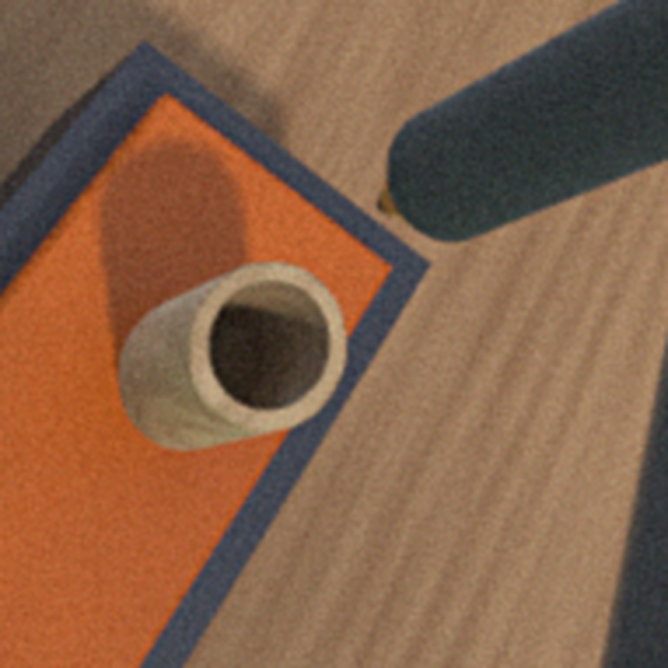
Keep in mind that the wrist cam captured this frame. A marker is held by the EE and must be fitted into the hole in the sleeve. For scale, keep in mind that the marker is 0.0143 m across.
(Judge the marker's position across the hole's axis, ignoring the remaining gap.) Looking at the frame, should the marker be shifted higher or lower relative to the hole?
Lower
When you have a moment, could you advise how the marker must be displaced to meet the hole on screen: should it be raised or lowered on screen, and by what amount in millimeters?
Lowered, 10.0 mm
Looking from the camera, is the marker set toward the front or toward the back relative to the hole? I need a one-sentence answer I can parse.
It is set toward the back.
